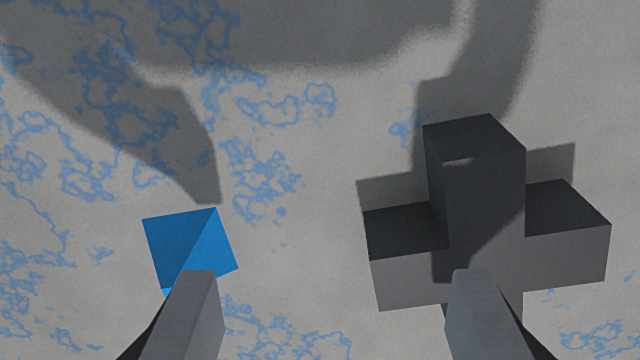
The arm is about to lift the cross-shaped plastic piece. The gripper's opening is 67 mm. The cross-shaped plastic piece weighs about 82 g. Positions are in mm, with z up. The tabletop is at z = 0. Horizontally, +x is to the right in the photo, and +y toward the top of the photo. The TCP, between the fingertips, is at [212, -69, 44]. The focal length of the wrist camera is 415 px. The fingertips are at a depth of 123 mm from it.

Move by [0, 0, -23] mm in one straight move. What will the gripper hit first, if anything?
The cross-shaped plastic piece

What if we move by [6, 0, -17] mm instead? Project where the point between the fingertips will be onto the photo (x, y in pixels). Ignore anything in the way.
[352, 265]

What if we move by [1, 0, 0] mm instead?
[338, 301]

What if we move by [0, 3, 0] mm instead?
[333, 294]

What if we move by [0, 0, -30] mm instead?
[332, 241]

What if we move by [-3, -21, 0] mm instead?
[321, 349]
